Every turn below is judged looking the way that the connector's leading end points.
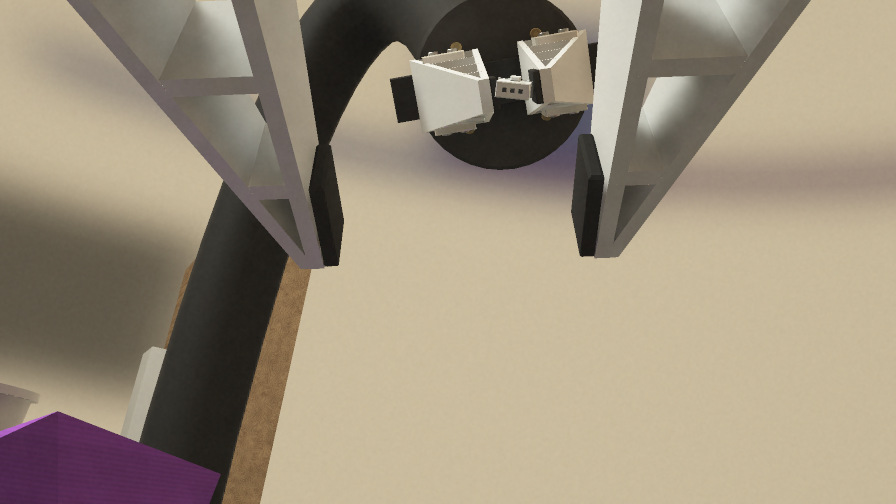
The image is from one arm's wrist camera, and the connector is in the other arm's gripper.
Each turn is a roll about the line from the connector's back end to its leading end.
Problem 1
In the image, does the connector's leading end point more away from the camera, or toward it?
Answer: toward

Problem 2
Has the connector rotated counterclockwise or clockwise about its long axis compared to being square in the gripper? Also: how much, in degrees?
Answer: counterclockwise, 15.4°

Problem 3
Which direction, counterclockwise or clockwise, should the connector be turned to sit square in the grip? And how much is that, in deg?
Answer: clockwise, 15.4°
